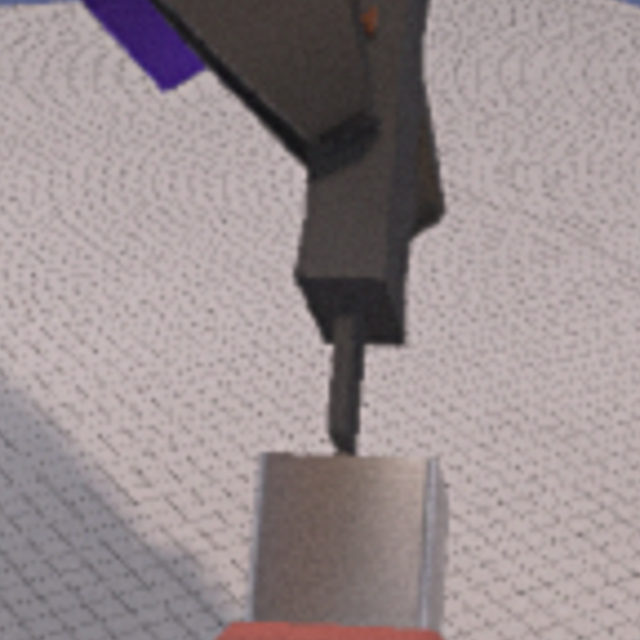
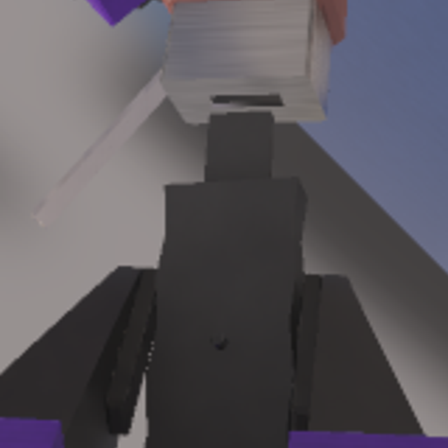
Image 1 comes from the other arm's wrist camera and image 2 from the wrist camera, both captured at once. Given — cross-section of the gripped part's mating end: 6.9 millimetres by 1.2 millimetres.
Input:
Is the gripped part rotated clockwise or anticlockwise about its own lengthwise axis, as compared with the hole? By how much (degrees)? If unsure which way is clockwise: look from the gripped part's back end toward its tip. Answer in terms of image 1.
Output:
Clockwise, 2°
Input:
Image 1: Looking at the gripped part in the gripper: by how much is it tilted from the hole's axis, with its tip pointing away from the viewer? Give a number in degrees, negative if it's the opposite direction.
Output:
-3
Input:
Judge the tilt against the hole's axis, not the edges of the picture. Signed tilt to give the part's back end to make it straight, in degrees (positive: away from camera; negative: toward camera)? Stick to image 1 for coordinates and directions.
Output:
-3°
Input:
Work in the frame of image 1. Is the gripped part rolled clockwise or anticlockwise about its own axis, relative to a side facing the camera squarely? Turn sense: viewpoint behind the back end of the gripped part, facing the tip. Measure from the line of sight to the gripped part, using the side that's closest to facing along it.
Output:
Clockwise
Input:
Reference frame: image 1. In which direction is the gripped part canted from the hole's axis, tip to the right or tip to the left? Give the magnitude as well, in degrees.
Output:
0°
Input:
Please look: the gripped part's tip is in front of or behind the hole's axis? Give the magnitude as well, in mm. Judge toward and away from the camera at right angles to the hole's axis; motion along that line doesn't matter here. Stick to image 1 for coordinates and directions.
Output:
Behind, 0.4 mm
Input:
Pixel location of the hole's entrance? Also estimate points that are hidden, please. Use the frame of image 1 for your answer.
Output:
[360, 479]
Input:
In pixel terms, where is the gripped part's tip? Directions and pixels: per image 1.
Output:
[341, 444]
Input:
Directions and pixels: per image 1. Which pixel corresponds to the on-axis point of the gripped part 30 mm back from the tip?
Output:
[377, 29]
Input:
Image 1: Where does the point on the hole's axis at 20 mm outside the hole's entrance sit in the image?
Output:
[381, 183]
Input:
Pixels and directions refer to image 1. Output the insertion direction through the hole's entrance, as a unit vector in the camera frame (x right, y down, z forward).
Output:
[-0.04, 0.95, -0.31]
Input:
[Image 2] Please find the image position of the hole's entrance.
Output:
[244, 101]
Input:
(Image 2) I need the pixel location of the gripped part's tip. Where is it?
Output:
[241, 114]
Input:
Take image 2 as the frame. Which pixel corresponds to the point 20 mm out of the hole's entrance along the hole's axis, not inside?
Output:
[223, 280]
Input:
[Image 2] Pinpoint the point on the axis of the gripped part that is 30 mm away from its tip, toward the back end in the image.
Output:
[224, 406]
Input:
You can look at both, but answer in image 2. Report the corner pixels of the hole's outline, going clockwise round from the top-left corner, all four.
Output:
[207, 97], [277, 95], [281, 104], [212, 106]
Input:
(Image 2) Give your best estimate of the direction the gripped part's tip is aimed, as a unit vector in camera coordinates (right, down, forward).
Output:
[0.00, -0.83, 0.56]
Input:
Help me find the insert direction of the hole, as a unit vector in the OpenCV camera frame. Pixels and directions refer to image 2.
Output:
[0.06, -0.83, 0.55]
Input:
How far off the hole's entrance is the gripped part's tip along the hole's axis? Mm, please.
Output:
2.3 mm
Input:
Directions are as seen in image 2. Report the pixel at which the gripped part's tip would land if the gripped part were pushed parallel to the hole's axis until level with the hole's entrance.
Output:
[243, 95]
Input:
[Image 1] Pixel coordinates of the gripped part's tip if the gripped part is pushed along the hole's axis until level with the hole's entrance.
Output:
[338, 479]
